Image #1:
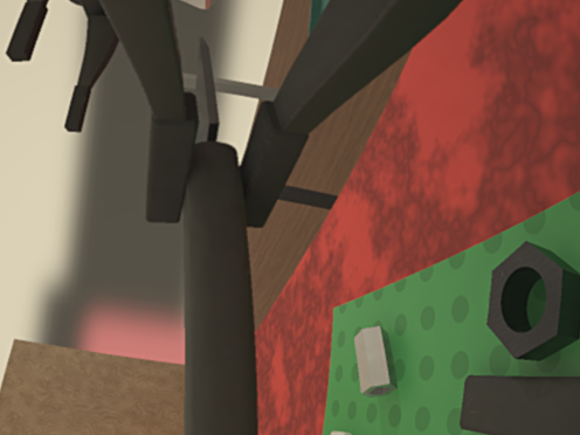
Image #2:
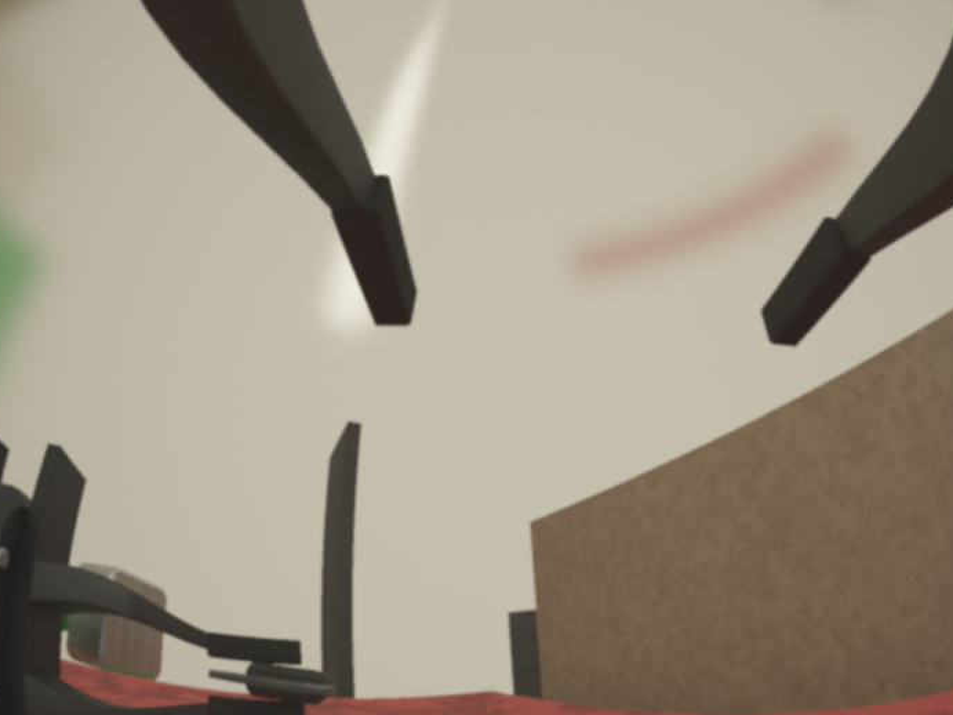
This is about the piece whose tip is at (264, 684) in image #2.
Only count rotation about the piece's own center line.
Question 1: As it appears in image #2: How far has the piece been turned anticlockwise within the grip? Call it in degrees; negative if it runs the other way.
-4
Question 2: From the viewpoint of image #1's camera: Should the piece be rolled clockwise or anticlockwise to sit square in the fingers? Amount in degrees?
clockwise, 4°
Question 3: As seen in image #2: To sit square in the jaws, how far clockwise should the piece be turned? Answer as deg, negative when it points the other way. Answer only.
-4
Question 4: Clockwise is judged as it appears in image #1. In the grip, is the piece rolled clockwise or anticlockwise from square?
anticlockwise
